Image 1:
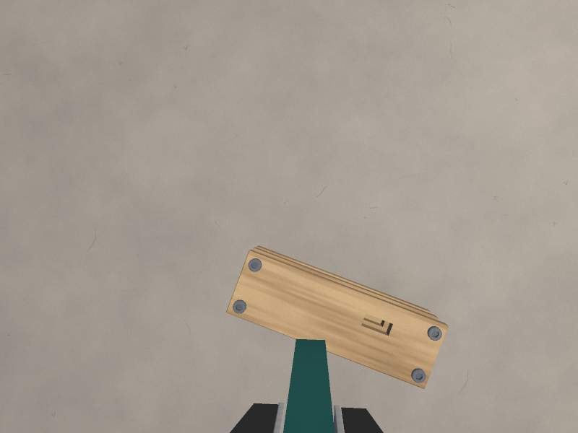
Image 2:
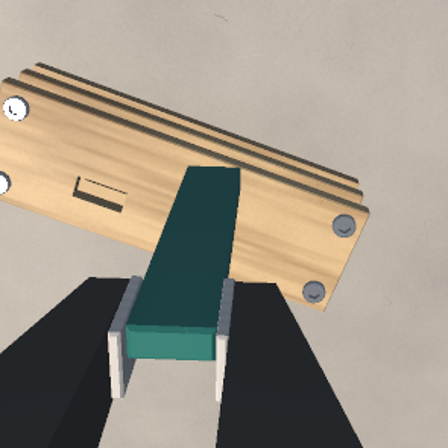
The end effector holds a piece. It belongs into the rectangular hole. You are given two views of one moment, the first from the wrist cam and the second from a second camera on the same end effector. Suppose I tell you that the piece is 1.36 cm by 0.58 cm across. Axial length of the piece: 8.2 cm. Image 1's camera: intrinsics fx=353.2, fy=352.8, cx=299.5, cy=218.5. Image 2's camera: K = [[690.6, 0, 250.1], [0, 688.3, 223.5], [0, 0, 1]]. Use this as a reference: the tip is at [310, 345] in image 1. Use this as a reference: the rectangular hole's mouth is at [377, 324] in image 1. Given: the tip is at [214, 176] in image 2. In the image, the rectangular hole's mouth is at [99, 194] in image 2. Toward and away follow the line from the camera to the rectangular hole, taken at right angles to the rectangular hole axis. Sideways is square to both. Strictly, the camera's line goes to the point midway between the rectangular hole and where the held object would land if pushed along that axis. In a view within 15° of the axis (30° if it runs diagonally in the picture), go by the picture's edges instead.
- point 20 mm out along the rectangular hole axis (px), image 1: [385, 338]
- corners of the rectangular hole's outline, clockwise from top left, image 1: [365, 313], [393, 324], [388, 336], [361, 325]
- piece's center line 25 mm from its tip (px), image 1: [310, 367]
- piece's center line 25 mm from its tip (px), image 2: [205, 210]
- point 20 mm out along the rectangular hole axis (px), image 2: [80, 221]
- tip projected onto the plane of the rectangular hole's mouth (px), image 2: [216, 168]
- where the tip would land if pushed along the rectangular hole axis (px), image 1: [310, 339]

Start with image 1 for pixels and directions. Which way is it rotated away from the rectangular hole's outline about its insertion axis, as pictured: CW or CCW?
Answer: CCW

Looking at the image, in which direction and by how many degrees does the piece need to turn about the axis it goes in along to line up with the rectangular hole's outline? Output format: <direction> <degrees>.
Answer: clockwise 19
